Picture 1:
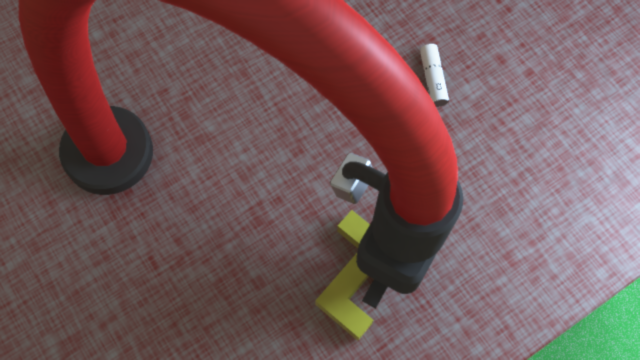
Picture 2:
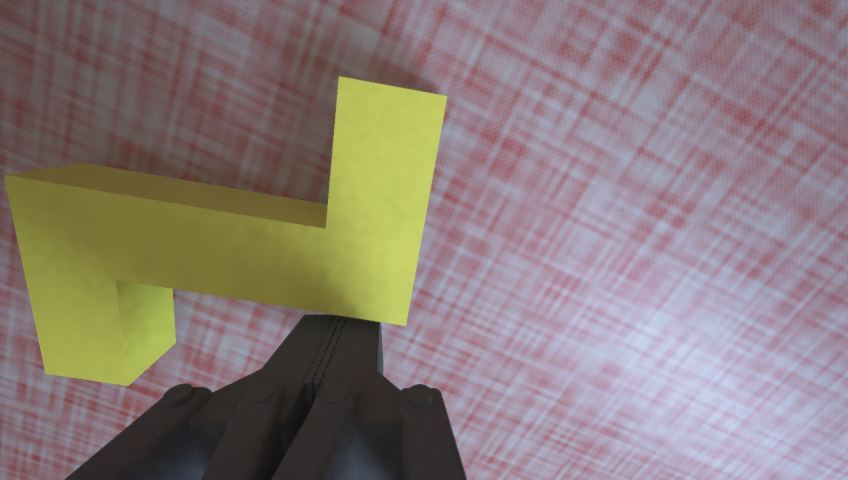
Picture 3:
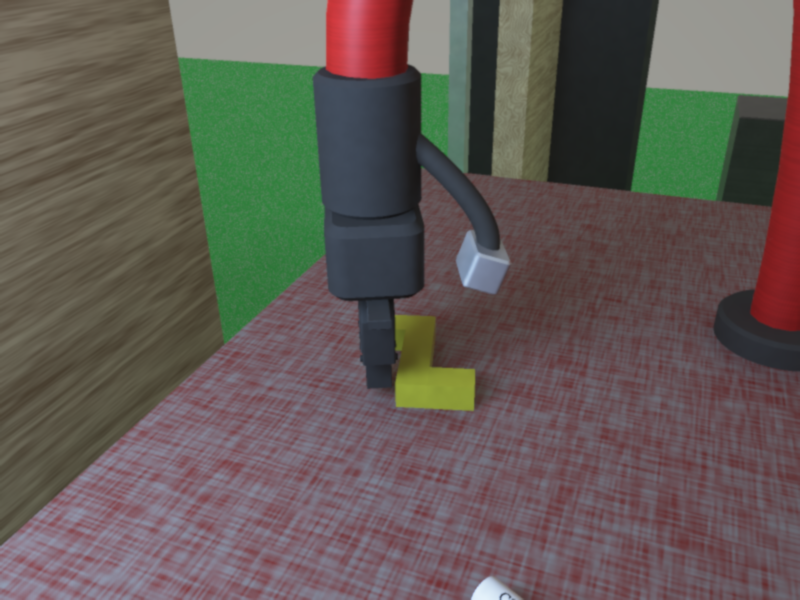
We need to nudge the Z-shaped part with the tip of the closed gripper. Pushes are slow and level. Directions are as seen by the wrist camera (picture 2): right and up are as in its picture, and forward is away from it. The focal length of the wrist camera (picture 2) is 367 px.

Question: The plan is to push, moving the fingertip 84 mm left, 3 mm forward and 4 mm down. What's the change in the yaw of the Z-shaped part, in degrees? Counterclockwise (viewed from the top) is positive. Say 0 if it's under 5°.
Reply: -22

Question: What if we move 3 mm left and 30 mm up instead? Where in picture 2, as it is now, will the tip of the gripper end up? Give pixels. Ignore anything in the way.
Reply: [332, 233]

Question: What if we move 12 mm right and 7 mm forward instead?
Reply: [390, 336]

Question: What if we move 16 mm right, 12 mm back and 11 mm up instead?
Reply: [401, 310]

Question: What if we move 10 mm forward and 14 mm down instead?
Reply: [351, 380]
